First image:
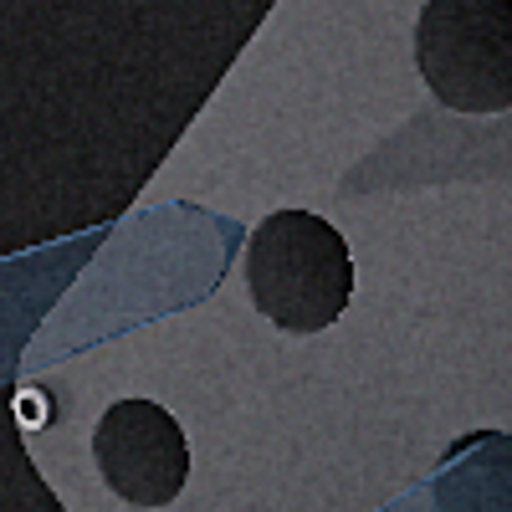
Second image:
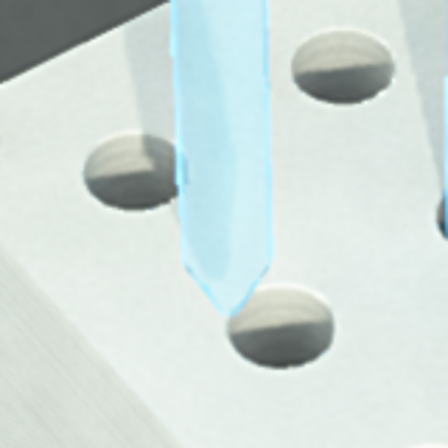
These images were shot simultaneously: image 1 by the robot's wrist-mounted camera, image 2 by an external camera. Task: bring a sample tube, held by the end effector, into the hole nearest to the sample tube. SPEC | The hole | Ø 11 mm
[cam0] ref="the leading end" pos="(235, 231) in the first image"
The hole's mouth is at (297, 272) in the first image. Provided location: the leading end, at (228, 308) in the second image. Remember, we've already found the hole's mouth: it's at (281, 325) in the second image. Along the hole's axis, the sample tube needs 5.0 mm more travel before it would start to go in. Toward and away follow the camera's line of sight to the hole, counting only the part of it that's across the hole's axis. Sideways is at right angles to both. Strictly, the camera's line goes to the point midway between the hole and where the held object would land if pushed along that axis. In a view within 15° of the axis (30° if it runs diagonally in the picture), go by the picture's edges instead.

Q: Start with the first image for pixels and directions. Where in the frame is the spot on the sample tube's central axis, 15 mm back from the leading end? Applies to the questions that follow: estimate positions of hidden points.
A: (129, 273)

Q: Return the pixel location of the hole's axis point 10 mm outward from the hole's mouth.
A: (233, 299)

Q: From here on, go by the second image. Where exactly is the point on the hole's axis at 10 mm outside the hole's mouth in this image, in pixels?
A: (278, 259)

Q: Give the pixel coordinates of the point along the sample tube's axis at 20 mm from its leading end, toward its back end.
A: (224, 170)

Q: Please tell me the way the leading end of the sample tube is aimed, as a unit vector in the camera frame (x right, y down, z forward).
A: [-0.07, 0.58, 0.81]

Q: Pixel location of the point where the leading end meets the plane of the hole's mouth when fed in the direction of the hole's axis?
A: (230, 341)

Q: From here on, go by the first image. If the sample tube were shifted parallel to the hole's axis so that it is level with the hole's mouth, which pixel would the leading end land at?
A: (267, 219)

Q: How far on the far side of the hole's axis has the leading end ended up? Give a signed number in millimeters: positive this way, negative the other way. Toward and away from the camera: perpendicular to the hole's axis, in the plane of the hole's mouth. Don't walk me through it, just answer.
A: 1.2

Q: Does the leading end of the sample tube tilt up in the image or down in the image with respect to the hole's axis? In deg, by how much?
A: 1° up

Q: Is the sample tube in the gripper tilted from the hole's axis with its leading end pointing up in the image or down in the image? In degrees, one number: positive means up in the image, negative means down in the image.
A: 1

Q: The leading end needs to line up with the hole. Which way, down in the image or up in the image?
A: down

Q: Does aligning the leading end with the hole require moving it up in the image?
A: no
